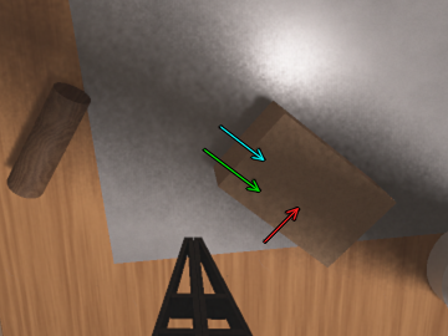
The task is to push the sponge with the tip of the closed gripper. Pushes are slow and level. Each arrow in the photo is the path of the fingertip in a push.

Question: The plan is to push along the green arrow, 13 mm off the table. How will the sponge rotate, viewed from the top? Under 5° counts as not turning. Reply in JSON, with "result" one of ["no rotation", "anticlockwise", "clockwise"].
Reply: {"result": "anticlockwise"}
